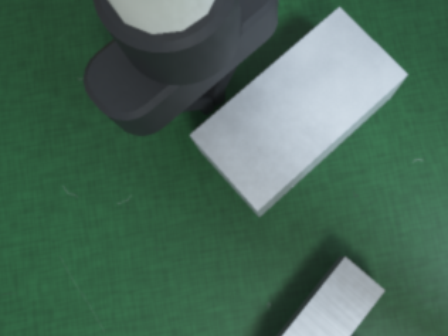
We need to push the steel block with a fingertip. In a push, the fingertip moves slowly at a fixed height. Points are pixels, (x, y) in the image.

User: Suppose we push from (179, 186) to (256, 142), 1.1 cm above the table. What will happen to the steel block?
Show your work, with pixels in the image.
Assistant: In the image, it goes mostly right.
The center of mass is at (298, 114). Projected to the push's height, it's at (297, 119).
The push's line passes through the center of mass.
Pushing right, through the center of mass, slides it with almost no turn.
Answer: It slides along with almost no turn.
